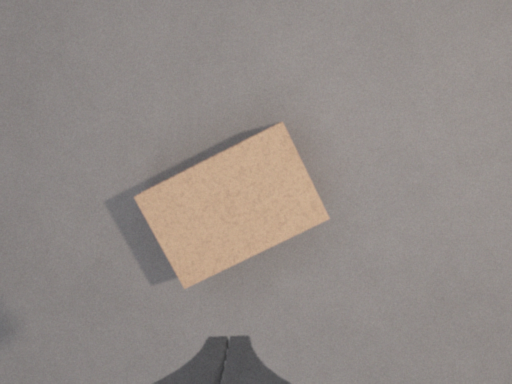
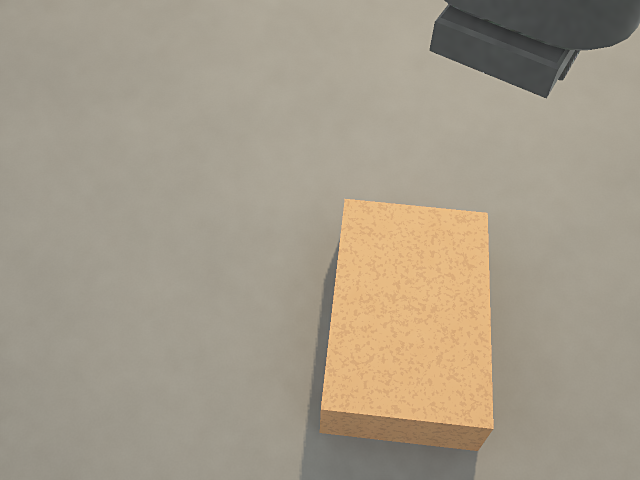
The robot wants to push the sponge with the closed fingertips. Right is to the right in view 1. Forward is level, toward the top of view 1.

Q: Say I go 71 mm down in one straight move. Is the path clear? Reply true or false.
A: true
